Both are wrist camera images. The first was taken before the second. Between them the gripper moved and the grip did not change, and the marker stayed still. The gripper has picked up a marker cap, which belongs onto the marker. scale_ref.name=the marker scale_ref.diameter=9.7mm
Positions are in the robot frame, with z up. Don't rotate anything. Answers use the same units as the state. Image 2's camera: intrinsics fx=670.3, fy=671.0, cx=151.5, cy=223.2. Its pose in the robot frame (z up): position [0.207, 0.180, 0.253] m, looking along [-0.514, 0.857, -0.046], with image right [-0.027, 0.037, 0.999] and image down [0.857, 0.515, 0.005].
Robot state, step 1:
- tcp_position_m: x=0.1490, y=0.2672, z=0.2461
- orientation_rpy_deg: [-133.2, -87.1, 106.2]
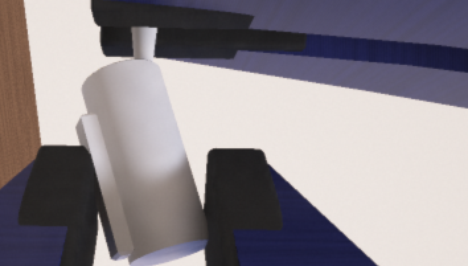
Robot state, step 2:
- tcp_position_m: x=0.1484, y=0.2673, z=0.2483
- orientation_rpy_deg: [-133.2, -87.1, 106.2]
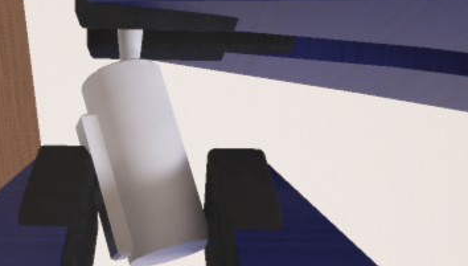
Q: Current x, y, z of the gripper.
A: x=0.1484, y=0.2673, z=0.2483
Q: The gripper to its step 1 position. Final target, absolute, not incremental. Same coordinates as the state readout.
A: x=0.1490, y=0.2672, z=0.2461
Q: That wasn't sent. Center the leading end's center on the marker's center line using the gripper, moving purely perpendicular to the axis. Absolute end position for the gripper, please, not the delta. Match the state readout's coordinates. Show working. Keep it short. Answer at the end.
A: Now at x=0.1484, y=0.2673, z=0.2483
Move by x=-0.0004, y=0.0008, z=0.0013
x: 0.1484 - 0.0004 = 0.1480
y: 0.2673 + 0.0008 = 0.2681
z: 0.2483 + 0.0013 = 0.2496
So: x=0.1480, y=0.2681, z=0.2496
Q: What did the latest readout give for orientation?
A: [-133.2, -87.1, 106.2]
